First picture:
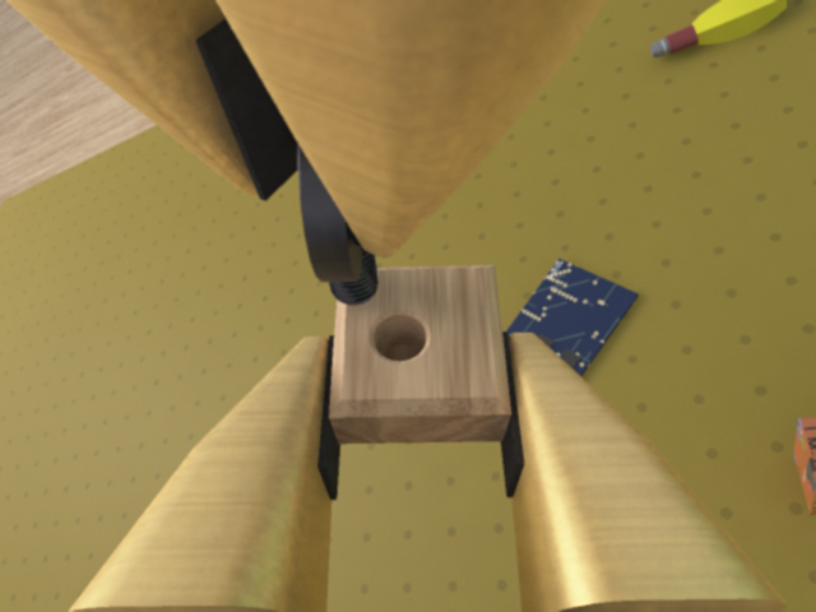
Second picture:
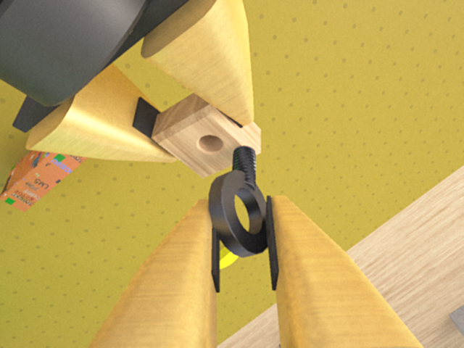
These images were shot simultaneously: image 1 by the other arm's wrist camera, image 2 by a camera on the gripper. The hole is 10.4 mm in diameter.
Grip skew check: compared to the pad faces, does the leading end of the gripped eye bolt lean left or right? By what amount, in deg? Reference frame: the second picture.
right, 4°
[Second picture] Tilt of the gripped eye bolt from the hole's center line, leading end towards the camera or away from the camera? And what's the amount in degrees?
0°
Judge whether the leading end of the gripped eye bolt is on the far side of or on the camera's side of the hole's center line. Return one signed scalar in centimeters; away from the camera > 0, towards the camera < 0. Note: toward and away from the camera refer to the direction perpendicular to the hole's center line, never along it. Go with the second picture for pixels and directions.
0.3
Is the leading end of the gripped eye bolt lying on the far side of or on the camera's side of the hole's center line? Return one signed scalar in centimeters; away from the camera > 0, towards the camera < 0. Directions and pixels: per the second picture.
0.3
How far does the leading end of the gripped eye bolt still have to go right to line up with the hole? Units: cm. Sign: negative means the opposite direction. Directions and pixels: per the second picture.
-1.4
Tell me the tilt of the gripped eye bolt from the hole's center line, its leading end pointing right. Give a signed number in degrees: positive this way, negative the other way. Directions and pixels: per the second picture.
0
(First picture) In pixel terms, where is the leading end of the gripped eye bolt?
(354,286)
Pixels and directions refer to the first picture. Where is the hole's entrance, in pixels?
(399,335)
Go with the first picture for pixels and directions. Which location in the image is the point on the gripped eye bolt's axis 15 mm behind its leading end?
(346,239)
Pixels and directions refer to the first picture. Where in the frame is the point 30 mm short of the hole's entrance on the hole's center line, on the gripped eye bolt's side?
(392,236)
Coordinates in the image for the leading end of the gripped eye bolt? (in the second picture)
(244,152)
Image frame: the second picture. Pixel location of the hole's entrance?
(210,145)
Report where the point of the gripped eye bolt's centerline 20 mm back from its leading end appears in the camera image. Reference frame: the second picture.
(243,191)
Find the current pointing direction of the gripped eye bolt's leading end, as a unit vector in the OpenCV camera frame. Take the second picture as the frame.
[0.05, -0.79, 0.61]
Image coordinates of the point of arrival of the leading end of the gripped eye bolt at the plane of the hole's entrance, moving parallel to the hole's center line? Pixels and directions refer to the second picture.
(244,152)
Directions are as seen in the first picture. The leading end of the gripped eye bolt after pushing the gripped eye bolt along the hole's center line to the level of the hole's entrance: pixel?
(354,287)
